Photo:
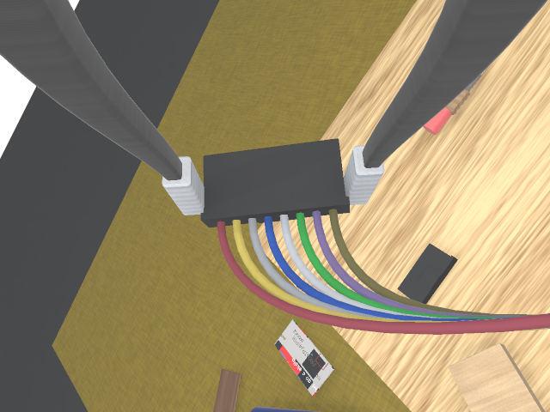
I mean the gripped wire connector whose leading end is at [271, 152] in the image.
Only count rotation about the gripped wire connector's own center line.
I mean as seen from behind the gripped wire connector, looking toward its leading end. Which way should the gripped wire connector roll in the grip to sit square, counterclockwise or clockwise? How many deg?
Clockwise, 7.9 deg
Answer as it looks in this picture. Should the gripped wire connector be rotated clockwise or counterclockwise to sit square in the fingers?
Clockwise
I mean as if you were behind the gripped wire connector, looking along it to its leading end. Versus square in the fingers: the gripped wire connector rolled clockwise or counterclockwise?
Counterclockwise
